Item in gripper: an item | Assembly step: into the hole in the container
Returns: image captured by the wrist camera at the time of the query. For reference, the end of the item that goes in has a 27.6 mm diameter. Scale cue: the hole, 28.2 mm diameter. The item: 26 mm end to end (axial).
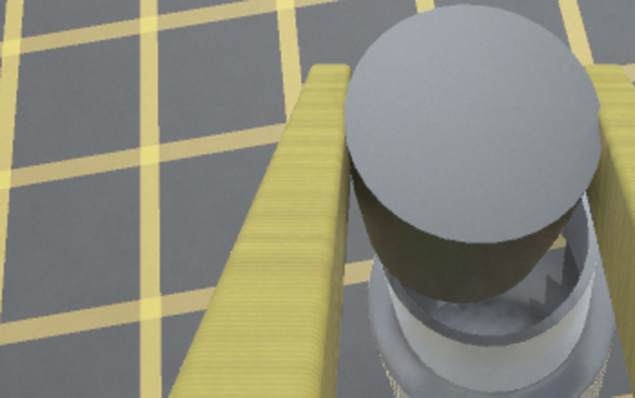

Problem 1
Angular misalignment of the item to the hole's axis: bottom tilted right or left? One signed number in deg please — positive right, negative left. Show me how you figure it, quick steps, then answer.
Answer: Bottom at (457, 207)
20 mm back along its center line: (469, 138)
If it were straight, that would be at (450, 146)
The difference has a component of 20.2 px right
At about 8.59 px/mm, that's 20.2 / 8.59 = 2.4 mm
Its back end leans asin(2.4 / 20) = 7° that way, so its bottom points left
So: -7
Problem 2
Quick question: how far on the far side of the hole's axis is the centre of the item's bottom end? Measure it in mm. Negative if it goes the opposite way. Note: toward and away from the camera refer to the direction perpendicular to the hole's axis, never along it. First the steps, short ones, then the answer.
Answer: Bottom at (457, 207), hole at (487, 229)
Gap along the axis ≈ 12.9 mm
Pushed straight in, it lands at (461, 240)
Its miss has a component of 9.3 px toward the camera
Scale that way ≈ 7.19 px/mm
Offset = 9.3 / 7.19 = 1.3 mm
So: -1.3
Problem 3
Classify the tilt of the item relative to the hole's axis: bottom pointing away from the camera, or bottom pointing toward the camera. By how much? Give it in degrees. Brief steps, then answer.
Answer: Bottom at (457, 207)
20 mm back along its center line: (469, 138)
If it were straight, that would be at (450, 146)
The difference has a component of 7.6 px away from the camera
At about 8.19 px/mm, that's 7.6 / 8.19 = 0.9 mm
Its back end leans asin(0.9 / 20) = 3° that way, so its bottom points toward the camera
So: 3° toward
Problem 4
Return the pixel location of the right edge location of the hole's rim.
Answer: (587, 221)
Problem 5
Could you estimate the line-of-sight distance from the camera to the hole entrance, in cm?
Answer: 16.6 cm
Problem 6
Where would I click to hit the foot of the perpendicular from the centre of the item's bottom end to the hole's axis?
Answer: (485, 195)
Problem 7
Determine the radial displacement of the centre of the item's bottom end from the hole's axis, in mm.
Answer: 4.0
